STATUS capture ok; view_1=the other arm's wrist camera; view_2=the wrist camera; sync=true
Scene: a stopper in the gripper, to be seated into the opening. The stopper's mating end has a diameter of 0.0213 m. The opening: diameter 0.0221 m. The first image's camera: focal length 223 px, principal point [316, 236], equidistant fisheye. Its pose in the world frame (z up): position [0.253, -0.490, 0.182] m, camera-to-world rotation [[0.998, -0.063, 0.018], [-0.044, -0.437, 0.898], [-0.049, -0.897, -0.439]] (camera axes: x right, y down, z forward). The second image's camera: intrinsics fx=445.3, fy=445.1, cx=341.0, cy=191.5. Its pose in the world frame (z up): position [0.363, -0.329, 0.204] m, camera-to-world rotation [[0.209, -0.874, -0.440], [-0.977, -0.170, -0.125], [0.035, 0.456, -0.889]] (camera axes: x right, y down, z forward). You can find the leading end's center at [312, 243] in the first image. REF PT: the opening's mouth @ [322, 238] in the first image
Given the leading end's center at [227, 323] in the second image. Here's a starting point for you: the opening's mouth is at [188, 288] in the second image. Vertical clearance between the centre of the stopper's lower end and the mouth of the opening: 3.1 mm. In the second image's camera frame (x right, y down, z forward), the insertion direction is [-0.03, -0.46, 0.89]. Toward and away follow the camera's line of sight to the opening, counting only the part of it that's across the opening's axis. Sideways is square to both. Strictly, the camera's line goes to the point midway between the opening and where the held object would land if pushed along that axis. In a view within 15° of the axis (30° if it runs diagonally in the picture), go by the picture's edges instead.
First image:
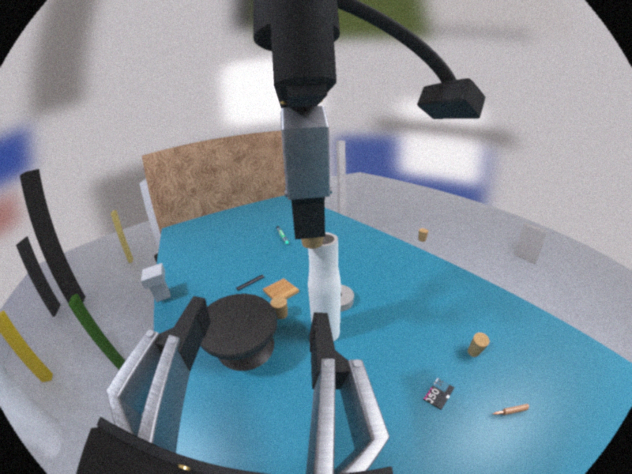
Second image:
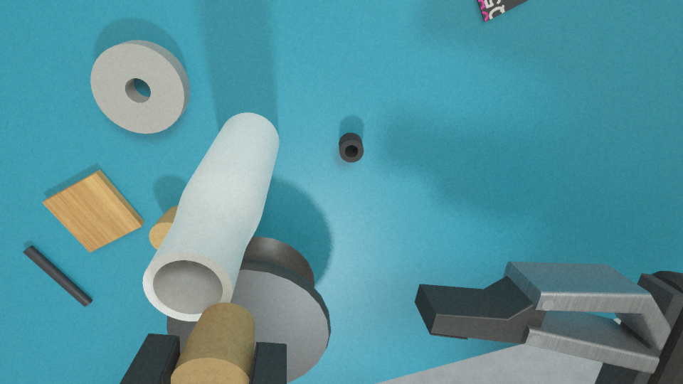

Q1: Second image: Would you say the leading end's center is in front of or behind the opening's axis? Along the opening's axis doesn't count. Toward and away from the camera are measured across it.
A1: Behind

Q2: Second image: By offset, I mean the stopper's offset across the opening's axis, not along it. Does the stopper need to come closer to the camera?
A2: Yes.

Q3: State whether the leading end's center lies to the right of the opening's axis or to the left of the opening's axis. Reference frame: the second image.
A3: Right

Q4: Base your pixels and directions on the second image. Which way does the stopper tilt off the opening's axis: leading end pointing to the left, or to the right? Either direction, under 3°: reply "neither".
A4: neither

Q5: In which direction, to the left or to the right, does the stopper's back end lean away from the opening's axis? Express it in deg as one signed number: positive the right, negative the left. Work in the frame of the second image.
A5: 0
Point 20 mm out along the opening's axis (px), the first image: [321, 219]
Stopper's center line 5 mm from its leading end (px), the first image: [312, 238]
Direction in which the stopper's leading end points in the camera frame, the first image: [0.05, 0.89, 0.44]
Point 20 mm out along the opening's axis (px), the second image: [168, 333]
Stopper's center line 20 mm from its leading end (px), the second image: [214, 372]
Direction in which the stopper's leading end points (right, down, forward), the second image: [-0.04, -0.46, 0.89]
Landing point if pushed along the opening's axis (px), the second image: [229, 316]
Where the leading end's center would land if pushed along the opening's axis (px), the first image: [312, 246]

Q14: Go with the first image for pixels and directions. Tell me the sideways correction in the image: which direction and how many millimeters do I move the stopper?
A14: Right, 9 mm
